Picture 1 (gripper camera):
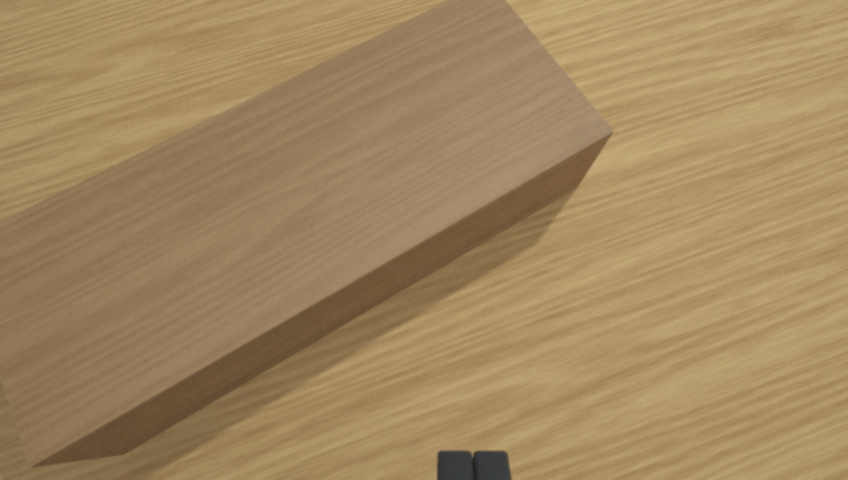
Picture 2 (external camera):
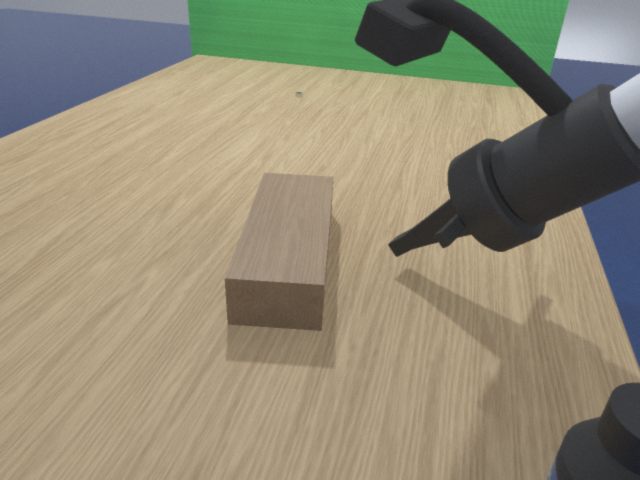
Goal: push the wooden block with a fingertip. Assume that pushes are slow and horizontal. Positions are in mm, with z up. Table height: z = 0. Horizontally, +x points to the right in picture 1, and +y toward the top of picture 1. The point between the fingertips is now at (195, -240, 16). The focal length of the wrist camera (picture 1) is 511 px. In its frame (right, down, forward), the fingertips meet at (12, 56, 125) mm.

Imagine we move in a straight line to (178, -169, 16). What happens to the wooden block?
It slides, and turns counterclockwise by about 15° (seen from above).
